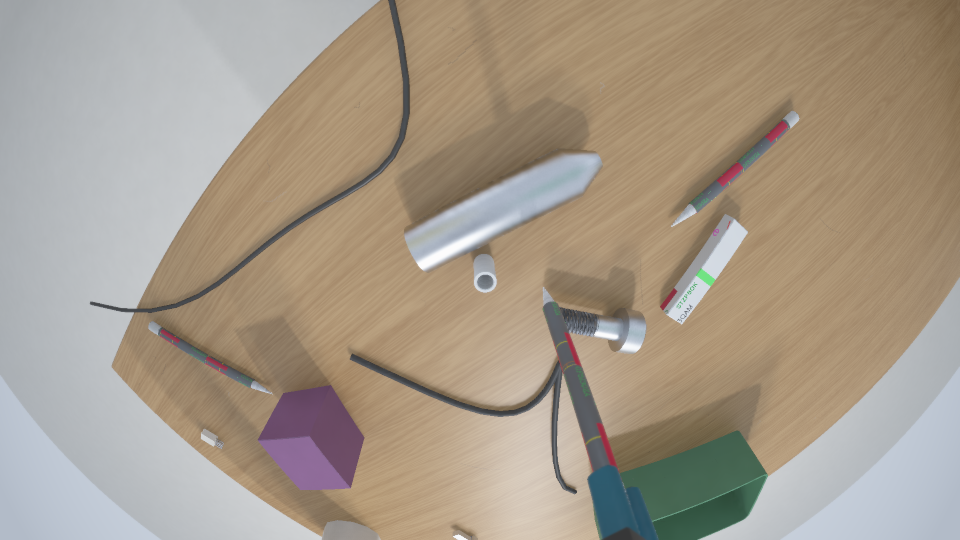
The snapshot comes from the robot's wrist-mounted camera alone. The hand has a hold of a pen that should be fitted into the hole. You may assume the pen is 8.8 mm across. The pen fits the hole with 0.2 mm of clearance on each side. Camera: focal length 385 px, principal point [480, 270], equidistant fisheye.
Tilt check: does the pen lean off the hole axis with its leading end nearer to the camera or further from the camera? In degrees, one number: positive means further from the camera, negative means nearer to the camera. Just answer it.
-7
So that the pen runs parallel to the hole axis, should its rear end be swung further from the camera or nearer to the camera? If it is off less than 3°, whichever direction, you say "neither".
Nearer
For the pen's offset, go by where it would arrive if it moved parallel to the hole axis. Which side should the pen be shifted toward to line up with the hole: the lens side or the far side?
the lens side
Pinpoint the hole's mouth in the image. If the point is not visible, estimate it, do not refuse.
[485, 282]
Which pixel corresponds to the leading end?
[543, 287]
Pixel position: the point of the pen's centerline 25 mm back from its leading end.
[552, 314]
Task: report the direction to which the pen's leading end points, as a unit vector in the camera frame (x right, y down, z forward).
[-0.06, -0.50, 0.86]
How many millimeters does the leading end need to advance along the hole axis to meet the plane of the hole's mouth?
2.8 mm
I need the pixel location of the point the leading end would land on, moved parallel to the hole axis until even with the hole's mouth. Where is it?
[542, 285]
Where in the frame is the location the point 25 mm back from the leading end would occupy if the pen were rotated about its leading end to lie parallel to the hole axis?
[551, 309]
